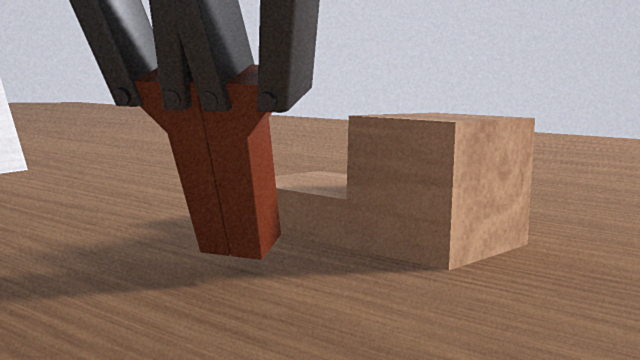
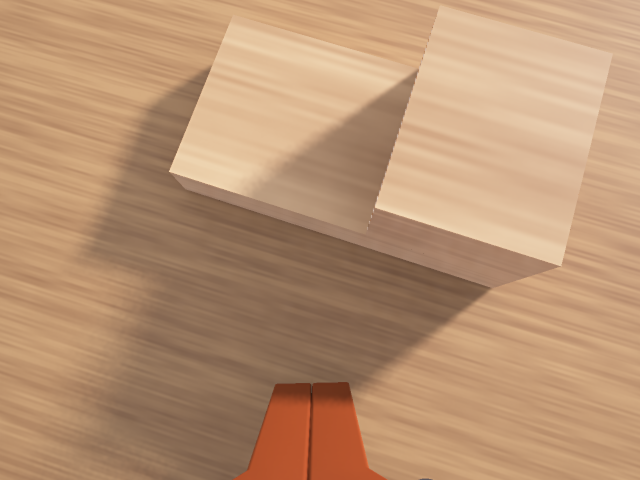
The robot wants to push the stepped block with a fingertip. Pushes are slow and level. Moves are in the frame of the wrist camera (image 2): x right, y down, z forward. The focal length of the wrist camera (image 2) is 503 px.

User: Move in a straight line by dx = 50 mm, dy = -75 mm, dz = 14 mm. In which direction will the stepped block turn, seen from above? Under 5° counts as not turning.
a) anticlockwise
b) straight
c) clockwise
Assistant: a

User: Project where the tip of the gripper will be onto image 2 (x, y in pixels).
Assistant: (486, 130)

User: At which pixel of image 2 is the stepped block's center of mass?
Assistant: (405, 151)
